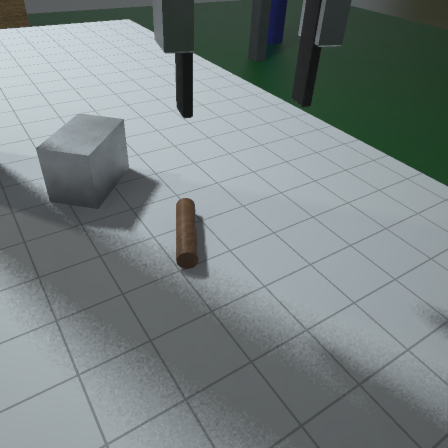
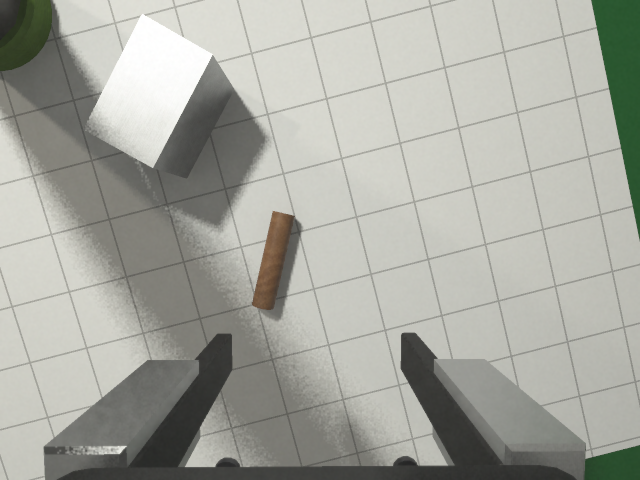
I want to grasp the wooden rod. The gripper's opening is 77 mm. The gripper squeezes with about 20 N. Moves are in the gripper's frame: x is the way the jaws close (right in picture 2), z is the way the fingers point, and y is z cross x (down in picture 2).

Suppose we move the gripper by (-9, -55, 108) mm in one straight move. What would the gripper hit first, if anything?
Nothing

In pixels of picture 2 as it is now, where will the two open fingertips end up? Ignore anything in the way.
(255, 226) and (355, 226)

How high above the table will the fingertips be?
22 mm
